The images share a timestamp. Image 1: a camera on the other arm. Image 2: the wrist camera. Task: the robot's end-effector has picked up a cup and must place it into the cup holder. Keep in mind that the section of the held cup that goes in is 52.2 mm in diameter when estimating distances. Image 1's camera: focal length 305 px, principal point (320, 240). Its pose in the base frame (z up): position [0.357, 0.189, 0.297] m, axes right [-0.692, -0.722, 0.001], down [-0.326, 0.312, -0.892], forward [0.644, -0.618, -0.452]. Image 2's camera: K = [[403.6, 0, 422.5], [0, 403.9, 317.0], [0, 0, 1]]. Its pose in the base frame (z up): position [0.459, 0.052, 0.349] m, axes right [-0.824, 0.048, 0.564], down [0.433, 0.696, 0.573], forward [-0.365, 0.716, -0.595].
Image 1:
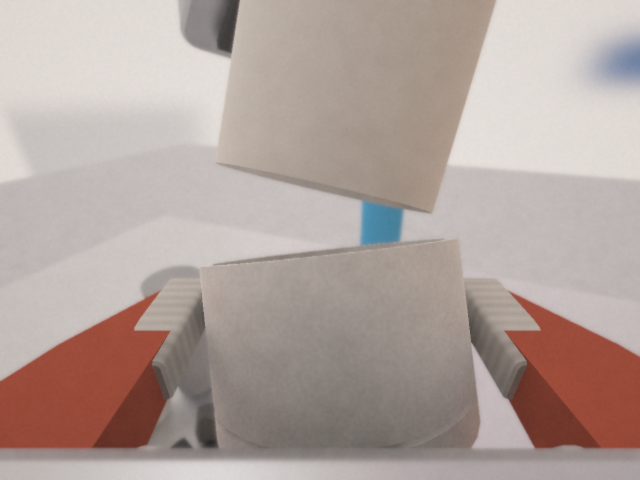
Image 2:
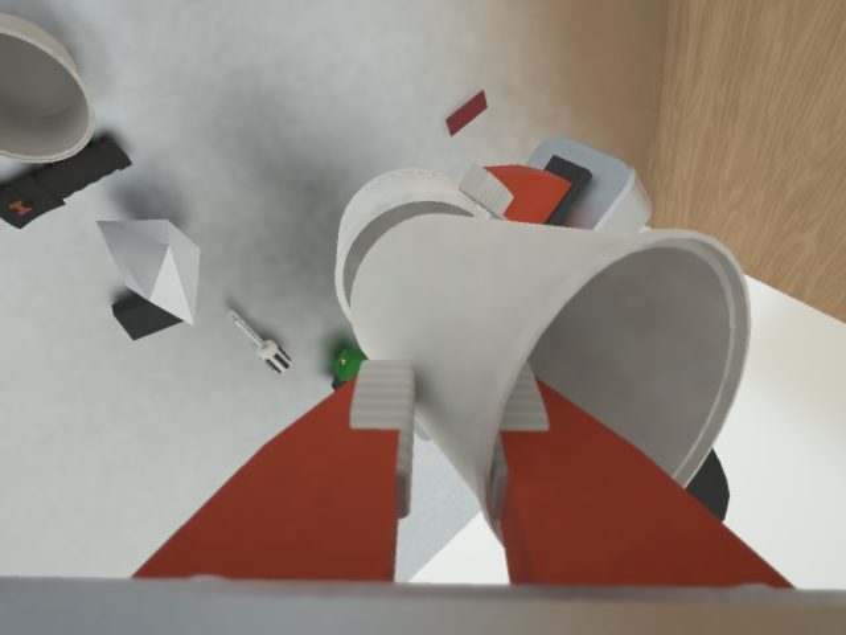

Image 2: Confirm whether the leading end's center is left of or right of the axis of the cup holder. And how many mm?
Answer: right, 0.6 mm
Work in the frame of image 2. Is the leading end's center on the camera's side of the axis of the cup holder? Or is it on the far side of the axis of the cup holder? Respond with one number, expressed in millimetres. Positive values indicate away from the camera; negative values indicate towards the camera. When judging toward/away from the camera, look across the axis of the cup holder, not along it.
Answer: -0.6
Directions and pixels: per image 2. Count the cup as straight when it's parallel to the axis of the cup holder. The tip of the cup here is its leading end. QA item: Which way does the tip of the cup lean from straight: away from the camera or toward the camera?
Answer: The tip leans 5.7° away from the camera.
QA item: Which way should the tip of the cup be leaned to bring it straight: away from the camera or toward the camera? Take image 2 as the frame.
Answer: The tip should be leaned 5.7° toward the camera.
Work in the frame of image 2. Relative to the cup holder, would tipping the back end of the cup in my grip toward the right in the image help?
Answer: No
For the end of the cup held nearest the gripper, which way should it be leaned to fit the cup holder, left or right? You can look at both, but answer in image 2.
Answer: left
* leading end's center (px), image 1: (324, 189)
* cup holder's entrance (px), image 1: (327, 251)
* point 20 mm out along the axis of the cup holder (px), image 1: (318, 170)
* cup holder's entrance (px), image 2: (424, 281)
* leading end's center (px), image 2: (432, 300)
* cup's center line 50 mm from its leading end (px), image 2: (545, 364)
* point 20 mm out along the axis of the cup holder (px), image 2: (434, 310)
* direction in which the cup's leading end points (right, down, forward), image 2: [-0.44, -0.29, 0.85]
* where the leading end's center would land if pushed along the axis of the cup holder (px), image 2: (425, 279)
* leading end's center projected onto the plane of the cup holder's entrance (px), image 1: (331, 250)
